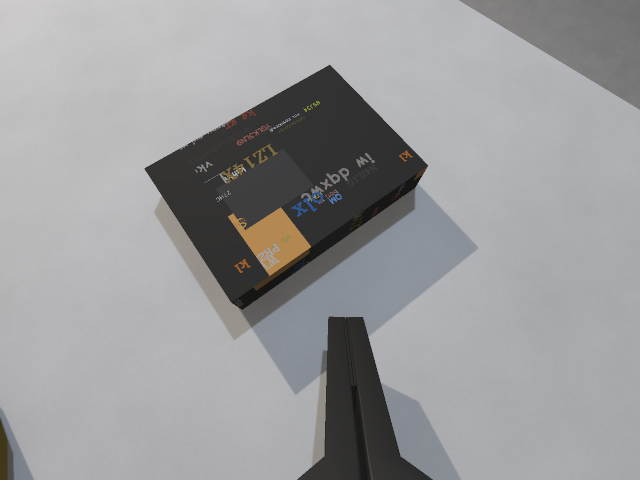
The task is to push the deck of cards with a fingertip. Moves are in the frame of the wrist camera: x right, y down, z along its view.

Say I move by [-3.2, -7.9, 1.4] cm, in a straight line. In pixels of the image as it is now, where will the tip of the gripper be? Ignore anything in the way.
[258, 120]

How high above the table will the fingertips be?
2.4 cm

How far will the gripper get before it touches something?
About 2.7 cm

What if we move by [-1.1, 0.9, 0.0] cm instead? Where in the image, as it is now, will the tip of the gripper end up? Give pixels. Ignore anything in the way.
[313, 362]
